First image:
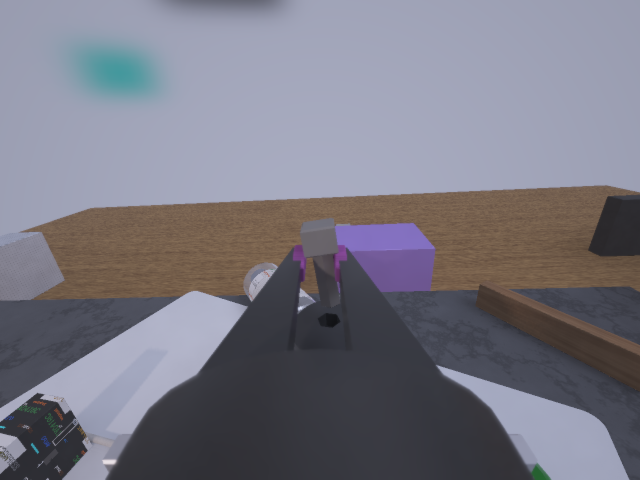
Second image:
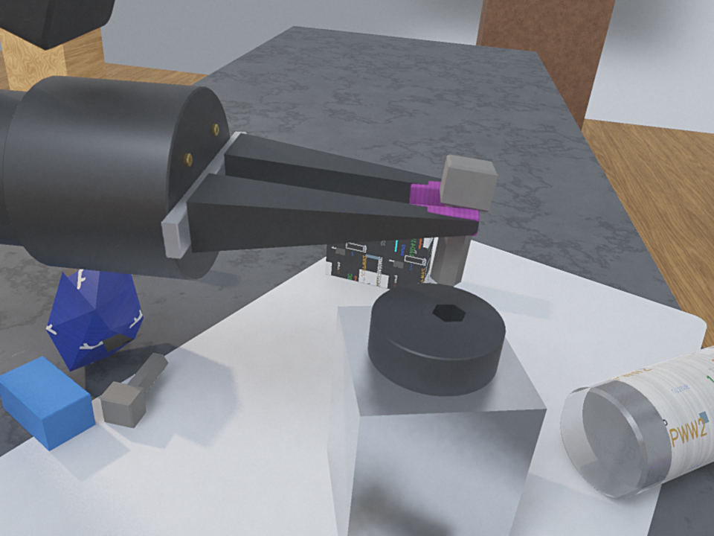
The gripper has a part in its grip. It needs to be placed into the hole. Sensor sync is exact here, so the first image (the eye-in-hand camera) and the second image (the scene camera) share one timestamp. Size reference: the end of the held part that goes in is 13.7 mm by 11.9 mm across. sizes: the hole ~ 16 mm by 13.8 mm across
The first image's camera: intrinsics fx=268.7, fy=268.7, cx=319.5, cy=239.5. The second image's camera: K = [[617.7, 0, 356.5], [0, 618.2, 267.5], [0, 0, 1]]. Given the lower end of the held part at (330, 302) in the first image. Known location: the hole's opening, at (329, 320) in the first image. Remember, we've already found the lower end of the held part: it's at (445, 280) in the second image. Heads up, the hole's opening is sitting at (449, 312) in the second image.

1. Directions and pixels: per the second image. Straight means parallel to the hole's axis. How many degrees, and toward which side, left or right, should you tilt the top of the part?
3 degrees, left
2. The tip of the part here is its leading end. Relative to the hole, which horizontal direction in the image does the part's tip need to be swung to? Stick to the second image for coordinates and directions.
Right
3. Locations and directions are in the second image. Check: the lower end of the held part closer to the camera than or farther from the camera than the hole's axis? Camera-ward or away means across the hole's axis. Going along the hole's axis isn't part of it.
closer
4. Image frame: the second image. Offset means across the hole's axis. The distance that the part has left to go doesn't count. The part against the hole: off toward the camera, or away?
toward the camera
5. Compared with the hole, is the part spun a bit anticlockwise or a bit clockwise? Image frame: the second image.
clockwise
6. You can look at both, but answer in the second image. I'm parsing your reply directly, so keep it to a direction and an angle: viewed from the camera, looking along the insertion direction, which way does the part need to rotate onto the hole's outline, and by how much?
counterclockwise 14°
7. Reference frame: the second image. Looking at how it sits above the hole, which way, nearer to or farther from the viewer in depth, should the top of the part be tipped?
Toward the viewer
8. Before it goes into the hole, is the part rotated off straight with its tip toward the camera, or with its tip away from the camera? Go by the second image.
It's rotated with its tip toward the camera.
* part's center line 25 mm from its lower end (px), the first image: (324, 266)
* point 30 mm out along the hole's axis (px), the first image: (327, 281)
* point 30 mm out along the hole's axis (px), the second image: (459, 254)
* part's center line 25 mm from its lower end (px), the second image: (457, 226)
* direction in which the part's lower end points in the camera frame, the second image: [-0.15, 0.90, 0.40]
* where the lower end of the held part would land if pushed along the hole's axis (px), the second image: (439, 313)
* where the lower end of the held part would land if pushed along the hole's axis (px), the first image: (331, 324)
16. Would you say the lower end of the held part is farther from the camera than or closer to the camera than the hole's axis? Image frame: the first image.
closer
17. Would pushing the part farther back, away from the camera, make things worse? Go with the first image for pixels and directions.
No
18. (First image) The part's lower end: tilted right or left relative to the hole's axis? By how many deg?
6° right
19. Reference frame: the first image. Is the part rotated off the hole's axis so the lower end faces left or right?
right
